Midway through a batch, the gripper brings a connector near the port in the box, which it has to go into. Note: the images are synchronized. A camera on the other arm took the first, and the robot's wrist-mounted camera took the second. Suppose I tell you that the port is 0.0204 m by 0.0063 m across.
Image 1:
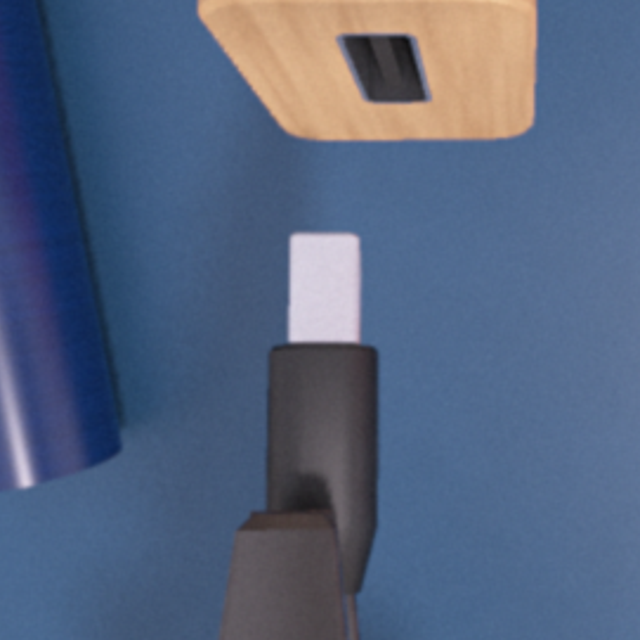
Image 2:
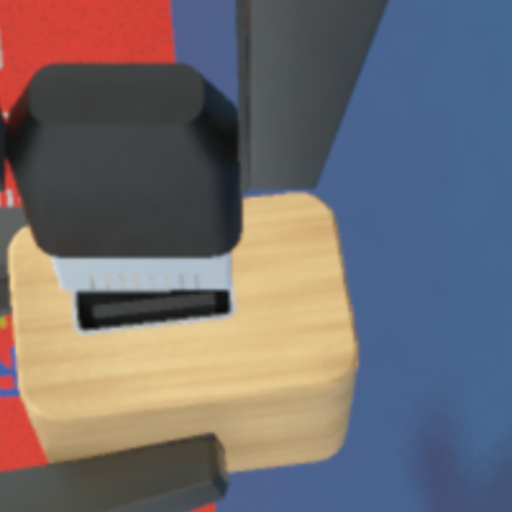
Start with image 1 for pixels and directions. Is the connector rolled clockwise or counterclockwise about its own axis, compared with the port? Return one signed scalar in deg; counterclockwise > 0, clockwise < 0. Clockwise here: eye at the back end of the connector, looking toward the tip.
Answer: -7.2
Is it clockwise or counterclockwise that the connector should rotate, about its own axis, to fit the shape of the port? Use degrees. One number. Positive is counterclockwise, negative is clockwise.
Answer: 7.2
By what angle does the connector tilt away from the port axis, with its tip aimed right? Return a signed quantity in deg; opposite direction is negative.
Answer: 0.0
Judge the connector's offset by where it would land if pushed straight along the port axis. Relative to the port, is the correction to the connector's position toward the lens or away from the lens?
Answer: Toward the lens
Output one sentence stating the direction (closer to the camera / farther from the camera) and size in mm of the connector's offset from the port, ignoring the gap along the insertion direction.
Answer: The connector is 0.8 mm farther from the camera.
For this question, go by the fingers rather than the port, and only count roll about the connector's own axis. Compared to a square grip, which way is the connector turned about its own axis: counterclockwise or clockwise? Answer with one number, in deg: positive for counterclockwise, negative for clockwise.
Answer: 0.0
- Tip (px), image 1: [328, 252]
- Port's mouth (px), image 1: [387, 71]
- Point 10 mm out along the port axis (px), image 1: [387, 169]
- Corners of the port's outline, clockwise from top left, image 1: [340, 35], [409, 34], [427, 101], [369, 102]
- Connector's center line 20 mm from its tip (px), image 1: [326, 459]
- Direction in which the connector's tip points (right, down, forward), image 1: [-0.01, -0.99, 0.13]
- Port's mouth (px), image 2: [153, 302]
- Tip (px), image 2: [146, 268]
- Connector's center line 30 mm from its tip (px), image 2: [118, 104]
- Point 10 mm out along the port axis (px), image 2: [147, 262]
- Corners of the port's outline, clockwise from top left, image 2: [74, 289], [227, 272], [233, 314], [78, 332]
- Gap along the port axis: 18.2 mm
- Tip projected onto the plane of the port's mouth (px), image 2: [158, 340]
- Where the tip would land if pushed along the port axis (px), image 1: [331, 71]
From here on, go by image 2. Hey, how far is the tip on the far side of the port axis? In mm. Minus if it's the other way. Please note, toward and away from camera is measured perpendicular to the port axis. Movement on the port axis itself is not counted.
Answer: -5.7
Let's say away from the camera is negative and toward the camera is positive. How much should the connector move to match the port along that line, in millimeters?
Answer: -5.7 mm
